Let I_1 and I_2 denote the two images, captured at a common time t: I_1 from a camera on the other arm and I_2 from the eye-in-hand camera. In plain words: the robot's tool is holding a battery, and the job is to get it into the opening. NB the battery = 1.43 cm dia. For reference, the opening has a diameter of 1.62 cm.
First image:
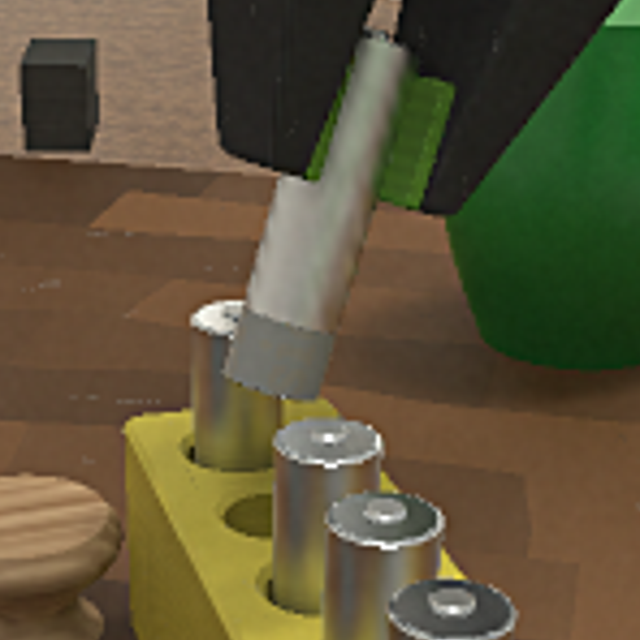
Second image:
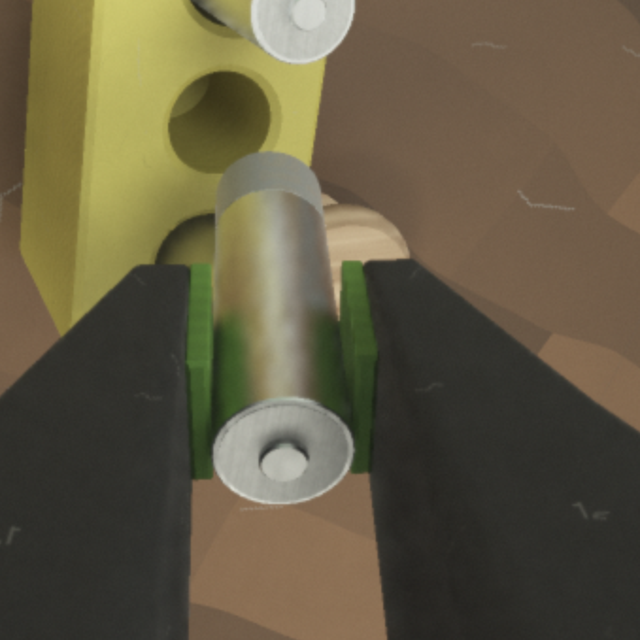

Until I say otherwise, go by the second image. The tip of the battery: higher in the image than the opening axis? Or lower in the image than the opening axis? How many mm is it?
4.0 mm lower
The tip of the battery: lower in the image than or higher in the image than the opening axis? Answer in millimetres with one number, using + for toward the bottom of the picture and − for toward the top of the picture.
4.0
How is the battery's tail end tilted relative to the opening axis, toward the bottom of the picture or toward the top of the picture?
down
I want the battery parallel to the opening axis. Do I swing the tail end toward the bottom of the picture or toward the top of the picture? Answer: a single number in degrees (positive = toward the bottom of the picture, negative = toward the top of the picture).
-6.6
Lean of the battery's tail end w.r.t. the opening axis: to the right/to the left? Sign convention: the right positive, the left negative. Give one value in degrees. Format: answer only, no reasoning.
-20.7
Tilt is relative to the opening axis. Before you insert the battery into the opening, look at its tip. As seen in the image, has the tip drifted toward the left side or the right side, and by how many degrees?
The right side, 20.7 degrees
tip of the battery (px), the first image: (269, 388)
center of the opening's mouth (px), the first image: (277, 509)
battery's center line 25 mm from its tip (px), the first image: (319, 219)
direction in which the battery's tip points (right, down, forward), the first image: [-0.27, 0.91, 0.30]
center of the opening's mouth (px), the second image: (223, 126)
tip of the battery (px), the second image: (268, 195)
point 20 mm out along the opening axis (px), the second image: (275, 173)
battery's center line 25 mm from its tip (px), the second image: (274, 304)
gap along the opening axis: 18.0 mm
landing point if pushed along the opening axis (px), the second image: (222, 151)
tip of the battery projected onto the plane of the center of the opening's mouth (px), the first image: (268, 498)
